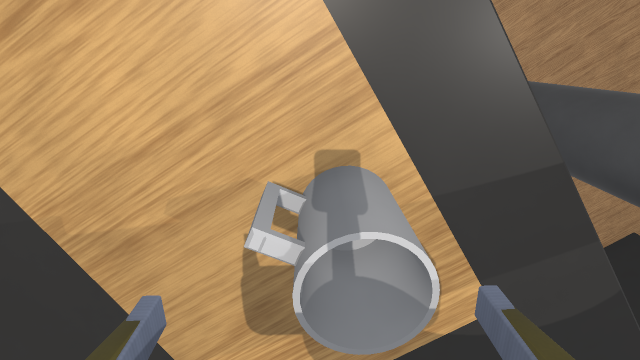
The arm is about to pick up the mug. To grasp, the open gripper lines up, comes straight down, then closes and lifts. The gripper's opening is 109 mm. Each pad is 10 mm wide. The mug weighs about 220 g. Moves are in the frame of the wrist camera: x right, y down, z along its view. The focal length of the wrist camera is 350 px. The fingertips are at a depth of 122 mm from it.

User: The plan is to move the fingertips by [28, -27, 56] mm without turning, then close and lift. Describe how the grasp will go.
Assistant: A finger hits the mug on the way in.

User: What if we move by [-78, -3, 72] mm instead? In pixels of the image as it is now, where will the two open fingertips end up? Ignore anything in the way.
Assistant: [81, 255] and [278, 250]

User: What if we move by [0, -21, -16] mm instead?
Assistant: [141, 260] and [498, 250]
